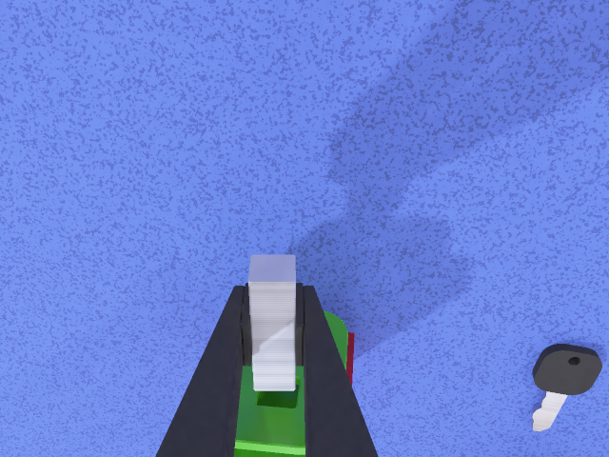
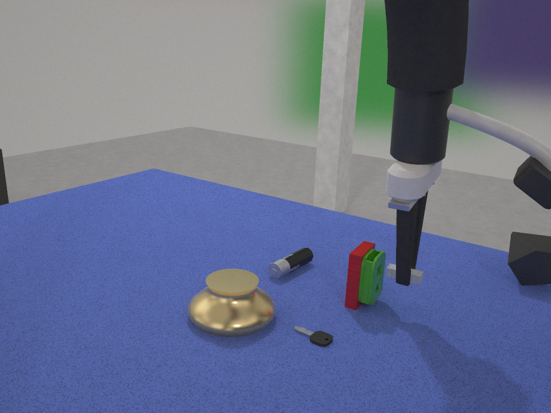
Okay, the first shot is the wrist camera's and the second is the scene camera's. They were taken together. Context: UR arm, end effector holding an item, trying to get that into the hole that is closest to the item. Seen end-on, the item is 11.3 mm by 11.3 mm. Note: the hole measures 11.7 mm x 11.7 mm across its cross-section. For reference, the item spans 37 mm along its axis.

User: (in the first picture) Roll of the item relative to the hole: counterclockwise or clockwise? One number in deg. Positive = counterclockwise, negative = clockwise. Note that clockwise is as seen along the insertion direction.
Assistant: 7
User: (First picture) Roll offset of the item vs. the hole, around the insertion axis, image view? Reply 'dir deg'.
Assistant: ccw 7
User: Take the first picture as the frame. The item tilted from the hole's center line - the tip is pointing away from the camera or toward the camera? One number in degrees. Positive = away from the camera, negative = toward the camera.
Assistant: 0
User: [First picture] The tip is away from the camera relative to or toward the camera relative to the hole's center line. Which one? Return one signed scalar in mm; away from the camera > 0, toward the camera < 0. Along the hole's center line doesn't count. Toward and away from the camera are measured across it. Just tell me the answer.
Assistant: -3.6
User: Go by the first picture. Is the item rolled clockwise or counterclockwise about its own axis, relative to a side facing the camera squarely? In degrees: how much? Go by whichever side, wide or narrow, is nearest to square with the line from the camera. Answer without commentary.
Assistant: clockwise, 2°
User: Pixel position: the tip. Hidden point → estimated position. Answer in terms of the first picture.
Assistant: (274, 375)
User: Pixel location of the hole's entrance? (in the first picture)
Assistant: (278, 390)
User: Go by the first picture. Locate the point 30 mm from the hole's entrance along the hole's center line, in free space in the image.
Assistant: (276, 310)
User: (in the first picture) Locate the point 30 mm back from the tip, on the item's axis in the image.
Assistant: (273, 290)
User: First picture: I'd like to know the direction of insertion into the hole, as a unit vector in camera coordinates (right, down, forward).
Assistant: [0.00, 0.84, 0.54]
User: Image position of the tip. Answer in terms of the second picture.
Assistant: (388, 269)
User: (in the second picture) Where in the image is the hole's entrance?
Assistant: (379, 270)
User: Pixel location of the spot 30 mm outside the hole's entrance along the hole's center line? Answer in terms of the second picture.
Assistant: (405, 277)
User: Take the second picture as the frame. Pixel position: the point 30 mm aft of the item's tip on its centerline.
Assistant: (415, 276)
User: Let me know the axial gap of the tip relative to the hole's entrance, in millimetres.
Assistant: 9.7 mm
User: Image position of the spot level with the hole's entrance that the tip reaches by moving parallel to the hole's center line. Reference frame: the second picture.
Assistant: (379, 267)
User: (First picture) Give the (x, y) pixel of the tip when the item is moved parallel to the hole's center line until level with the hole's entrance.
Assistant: (275, 399)
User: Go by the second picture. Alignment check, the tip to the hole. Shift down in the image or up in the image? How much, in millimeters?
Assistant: down, 3.4 mm
